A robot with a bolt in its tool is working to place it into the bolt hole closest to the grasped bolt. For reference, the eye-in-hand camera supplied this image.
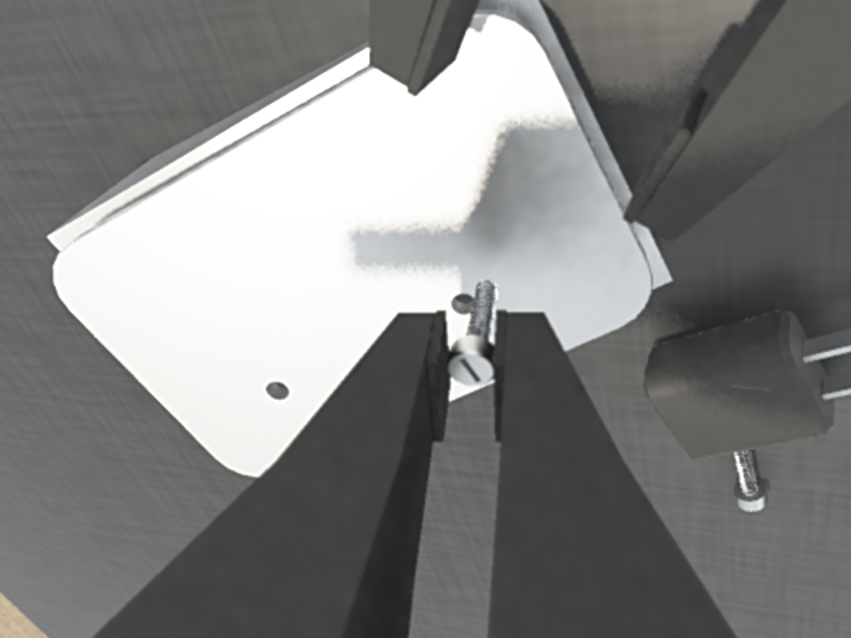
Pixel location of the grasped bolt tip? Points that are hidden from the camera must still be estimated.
[487, 288]
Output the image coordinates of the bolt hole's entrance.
[463, 304]
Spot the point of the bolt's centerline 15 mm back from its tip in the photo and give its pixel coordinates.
[478, 333]
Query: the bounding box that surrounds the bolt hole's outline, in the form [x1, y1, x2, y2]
[450, 293, 475, 315]
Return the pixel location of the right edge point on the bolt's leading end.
[498, 290]
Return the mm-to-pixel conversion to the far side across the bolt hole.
3.7
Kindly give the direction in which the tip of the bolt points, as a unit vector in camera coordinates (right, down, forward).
[0.08, -0.65, 0.75]
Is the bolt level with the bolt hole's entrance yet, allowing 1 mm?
no
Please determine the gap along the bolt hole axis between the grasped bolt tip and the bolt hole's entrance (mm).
10
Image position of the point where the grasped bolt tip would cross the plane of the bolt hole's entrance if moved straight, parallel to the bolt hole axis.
[489, 267]
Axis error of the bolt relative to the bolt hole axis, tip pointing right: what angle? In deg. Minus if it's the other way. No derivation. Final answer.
4
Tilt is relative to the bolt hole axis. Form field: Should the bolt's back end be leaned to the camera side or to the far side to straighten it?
The back end should be leaned 9° to the camera side.
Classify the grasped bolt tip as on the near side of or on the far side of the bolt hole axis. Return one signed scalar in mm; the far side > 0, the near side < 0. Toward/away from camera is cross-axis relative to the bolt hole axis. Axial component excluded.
-10
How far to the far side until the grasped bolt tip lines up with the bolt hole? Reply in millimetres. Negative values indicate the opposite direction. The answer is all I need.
10
